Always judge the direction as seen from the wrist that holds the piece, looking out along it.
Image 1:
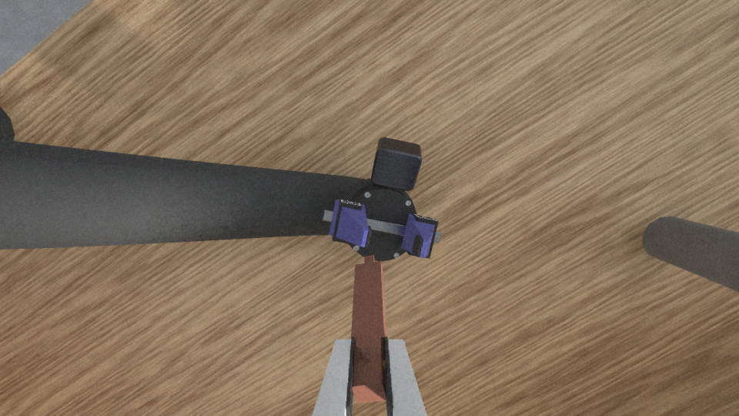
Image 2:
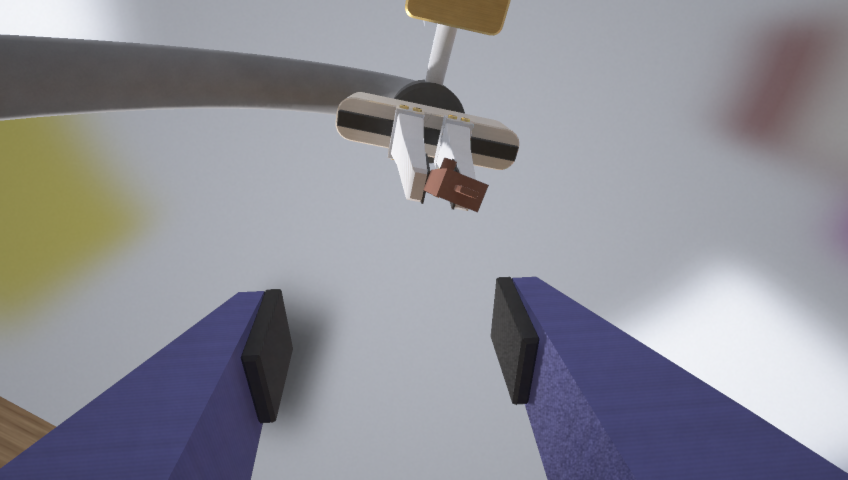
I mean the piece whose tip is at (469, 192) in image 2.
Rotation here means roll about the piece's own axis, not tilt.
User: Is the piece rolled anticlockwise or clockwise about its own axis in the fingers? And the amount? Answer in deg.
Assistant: Anticlockwise, 10.5 degrees
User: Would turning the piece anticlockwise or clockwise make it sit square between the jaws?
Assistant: Clockwise
